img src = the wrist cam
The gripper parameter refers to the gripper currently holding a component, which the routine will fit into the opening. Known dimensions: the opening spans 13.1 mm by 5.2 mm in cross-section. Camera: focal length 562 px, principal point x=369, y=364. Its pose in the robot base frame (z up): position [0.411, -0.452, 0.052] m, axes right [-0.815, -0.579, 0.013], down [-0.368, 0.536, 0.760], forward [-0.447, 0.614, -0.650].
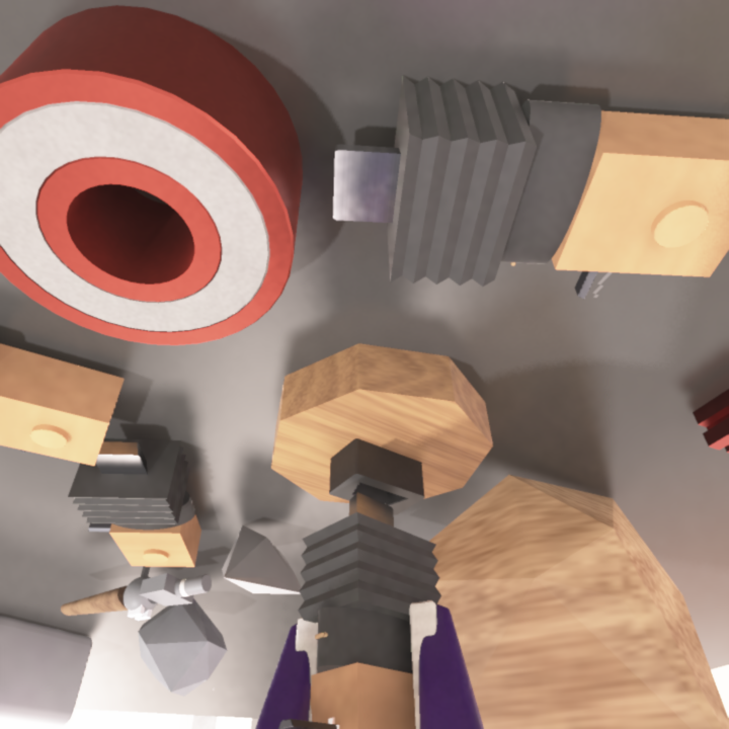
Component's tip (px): x=369, y=502
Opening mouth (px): x=377, y=495
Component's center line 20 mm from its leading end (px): x=371, y=595
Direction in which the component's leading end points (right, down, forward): [-0.02, -0.76, 0.64]
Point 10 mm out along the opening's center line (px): x=378, y=538
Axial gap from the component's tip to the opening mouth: 0.2 cm
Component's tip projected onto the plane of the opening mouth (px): x=369, y=492
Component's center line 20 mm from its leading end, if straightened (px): x=370, y=595
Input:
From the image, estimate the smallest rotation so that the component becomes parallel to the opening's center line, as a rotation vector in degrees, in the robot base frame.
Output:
[0, 1, 0]
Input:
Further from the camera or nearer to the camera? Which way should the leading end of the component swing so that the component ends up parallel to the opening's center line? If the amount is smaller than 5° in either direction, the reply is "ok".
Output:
ok
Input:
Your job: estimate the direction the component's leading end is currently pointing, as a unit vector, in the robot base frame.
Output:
[0.01, 0.00, -1.00]
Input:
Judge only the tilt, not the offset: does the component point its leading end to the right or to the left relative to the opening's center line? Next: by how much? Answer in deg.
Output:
0°
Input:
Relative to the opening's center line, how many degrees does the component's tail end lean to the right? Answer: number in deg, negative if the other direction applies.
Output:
0
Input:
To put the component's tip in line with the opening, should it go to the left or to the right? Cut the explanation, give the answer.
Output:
Right
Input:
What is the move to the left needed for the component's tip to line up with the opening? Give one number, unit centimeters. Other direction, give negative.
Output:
-0.2
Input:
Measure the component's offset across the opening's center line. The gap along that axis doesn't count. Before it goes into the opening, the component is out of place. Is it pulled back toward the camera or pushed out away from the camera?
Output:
Pulled back
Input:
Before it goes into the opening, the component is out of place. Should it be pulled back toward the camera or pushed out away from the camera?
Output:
Pushed out
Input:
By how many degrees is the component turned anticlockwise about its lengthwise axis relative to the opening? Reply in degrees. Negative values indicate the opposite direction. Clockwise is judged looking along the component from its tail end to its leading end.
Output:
-9
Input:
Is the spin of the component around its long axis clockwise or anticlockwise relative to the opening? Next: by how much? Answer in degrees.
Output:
Clockwise, 9°
